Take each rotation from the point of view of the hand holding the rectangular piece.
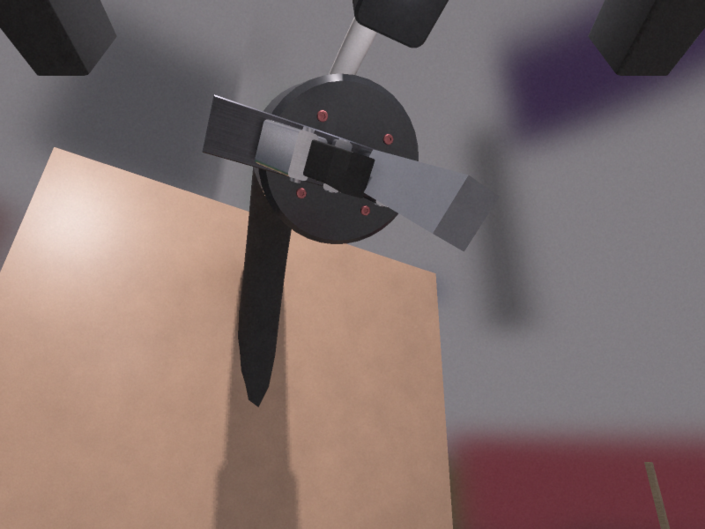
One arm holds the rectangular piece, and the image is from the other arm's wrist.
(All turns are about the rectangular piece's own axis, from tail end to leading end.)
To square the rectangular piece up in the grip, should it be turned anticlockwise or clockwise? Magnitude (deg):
Clockwise, 13°
